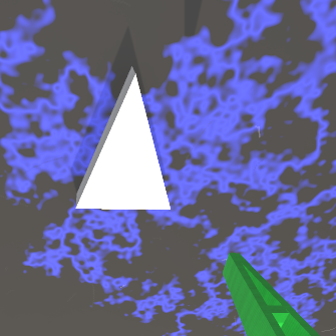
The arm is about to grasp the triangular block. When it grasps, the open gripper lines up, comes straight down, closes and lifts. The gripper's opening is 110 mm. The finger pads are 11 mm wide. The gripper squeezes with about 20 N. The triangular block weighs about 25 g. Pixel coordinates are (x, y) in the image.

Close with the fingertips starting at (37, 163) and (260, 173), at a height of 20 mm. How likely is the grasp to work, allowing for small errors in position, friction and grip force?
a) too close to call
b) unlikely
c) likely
b
